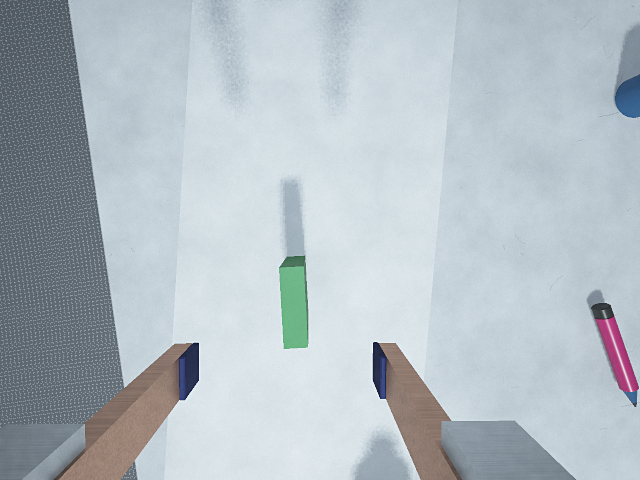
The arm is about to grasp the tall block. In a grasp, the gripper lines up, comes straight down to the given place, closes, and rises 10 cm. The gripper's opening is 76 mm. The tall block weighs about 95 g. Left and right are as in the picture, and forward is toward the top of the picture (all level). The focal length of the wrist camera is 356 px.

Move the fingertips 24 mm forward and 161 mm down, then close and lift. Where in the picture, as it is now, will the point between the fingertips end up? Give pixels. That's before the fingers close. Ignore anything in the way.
(298, 265)

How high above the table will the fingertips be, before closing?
42 mm

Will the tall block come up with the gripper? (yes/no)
yes

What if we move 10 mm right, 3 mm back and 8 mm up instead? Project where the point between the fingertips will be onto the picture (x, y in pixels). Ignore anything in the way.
(309, 375)

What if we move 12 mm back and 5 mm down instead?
(287, 382)

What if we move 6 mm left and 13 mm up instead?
(268, 373)

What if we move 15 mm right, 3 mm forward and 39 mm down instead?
(318, 328)
